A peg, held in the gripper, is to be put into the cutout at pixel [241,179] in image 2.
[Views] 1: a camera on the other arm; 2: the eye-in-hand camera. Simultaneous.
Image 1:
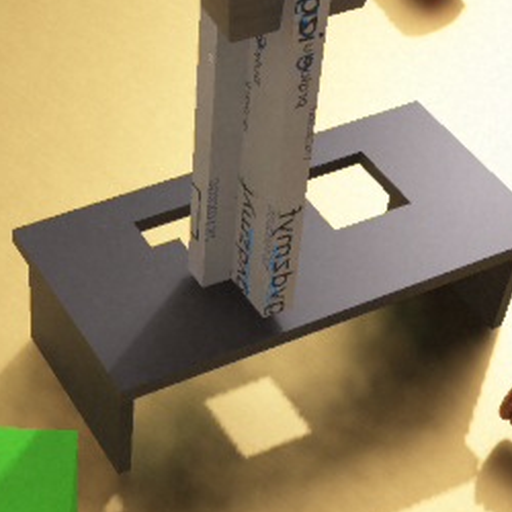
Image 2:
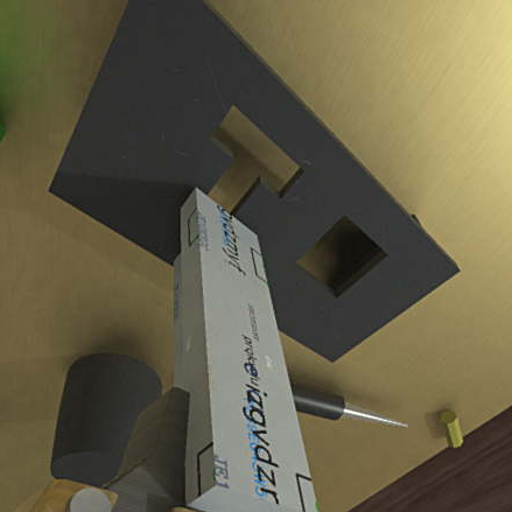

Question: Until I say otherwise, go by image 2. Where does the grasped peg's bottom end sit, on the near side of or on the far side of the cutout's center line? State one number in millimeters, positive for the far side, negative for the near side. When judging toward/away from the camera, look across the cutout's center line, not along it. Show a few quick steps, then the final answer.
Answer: Image 2: leading end at (204, 241), cutout at (241, 179)
Image 1: leading end at (253, 283), cutout at (202, 238)
Let g be the gap along the axis, d the offset away from image 2's camera, and s the offset to the right in image 2
s ≈ -9.8 mm
In image 2 it looks 13.7 mm out along the axis: 0.44 g + 0.89 d + 0.08 s = 13.7
In image 1 it looks -8.2 mm out along the axis: 0.74 g - 0.22 d + 0.63 s = -8.2
Solving: g = 1.8 mm, d = 15.4 mm
Answer: 15.4
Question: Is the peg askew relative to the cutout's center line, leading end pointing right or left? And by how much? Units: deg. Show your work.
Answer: Leading end at (204, 241)
50 mm back along its center line: (215, 376)
If it were straight, that would be at (203, 385)
The difference has a component of 13.3 px right
At about 4.97 px/mm, that's 13.3 / 4.97 = 2.7 mm
Its rear end leans asin(2.7 / 50) = 3° that way, so its leading end points left
Answer: 3° left
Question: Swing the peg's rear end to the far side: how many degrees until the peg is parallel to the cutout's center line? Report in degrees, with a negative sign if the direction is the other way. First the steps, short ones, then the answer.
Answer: If it were straight, the peg would be seen about 33° from end-on
It's seen about 30° from end-on
Its rear end leans 33 - 30 = 3° to the near side, so its leading end points to the far side
Answer: 3
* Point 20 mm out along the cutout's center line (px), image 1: (209, 164)
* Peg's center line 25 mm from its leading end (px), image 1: (262, 182)
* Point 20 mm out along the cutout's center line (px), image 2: (244, 225)
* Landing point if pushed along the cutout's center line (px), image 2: (204, 237)
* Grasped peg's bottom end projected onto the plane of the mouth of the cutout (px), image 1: (252, 289)
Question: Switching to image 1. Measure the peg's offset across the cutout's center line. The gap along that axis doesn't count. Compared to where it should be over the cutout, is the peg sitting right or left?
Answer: right
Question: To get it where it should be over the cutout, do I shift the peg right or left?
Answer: left
